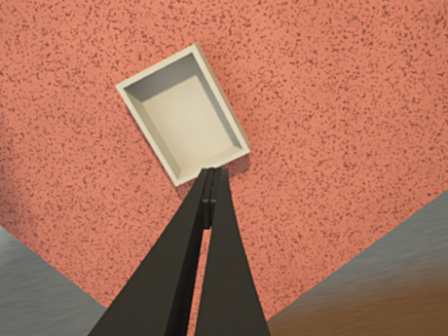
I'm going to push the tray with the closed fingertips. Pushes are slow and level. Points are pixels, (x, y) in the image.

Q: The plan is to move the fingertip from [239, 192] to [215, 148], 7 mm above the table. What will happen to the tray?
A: It slides along with almost no turn.
